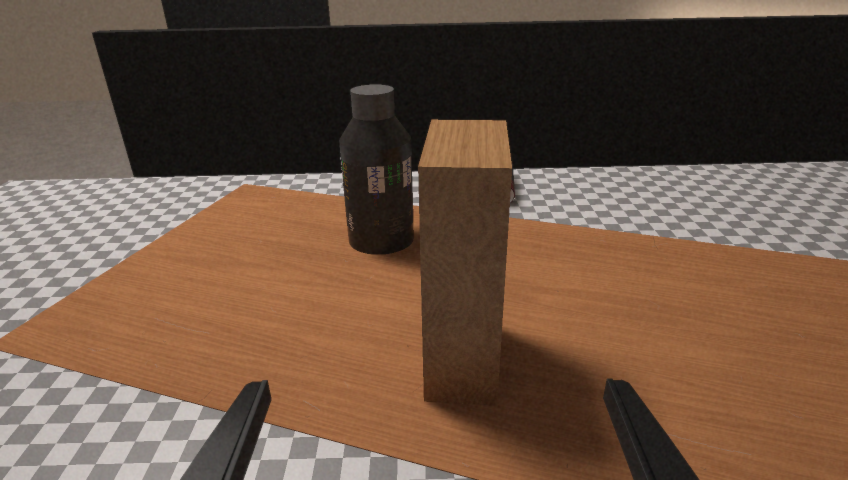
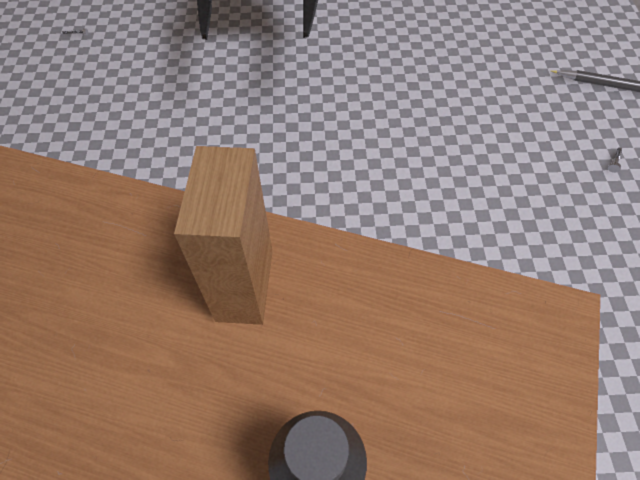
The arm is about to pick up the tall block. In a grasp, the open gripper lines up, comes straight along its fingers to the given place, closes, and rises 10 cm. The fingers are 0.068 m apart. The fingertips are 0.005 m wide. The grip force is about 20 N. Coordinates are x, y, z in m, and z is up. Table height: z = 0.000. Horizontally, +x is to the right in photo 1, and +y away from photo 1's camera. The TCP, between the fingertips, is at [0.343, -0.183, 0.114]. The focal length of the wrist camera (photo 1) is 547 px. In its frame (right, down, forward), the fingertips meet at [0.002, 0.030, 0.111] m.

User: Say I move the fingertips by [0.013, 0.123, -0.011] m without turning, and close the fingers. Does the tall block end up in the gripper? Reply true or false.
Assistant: true

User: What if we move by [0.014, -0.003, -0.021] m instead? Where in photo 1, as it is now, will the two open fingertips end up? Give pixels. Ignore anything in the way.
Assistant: [345, 471] and [660, 471]

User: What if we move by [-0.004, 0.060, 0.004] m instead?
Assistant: [303, 234] and [532, 232]

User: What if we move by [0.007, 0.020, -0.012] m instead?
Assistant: [325, 366] and [601, 365]
